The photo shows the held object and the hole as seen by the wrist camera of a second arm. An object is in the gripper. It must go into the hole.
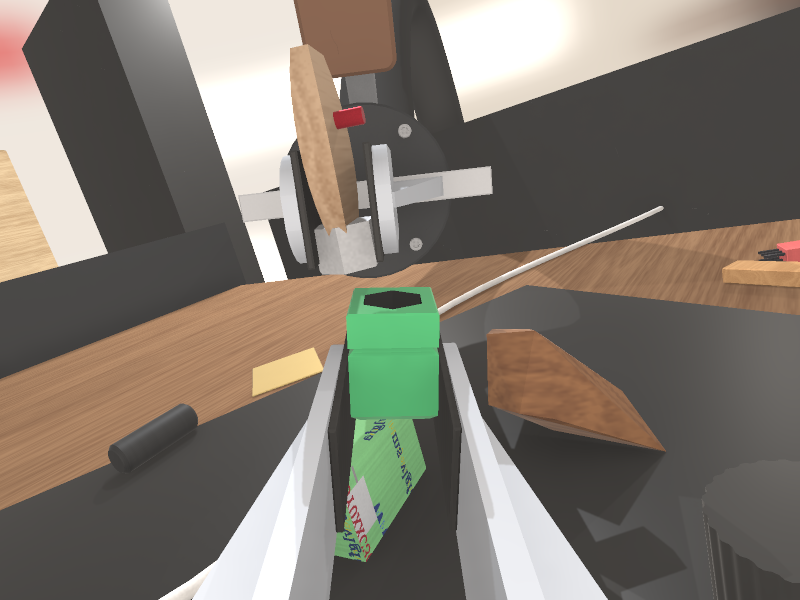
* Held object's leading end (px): (352, 266)
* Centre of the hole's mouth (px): (392, 299)
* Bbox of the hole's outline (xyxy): [363, 290, 421, 308]
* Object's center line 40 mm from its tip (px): (308, 54)
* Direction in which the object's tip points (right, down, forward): [0.18, 0.94, 0.28]
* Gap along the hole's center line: 8 mm
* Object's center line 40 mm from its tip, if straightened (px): (343, 50)
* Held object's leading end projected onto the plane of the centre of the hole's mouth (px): (353, 301)
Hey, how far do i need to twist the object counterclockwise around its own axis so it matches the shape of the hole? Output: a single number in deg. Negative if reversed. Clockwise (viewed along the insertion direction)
8
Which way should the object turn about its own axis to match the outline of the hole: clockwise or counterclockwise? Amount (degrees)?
Counterclockwise, 8°
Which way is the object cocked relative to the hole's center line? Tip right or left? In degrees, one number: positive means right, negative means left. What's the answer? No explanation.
9
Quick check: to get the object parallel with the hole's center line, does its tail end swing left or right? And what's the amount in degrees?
Right, 9°
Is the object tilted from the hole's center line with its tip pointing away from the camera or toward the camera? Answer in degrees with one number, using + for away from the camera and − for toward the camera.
-1
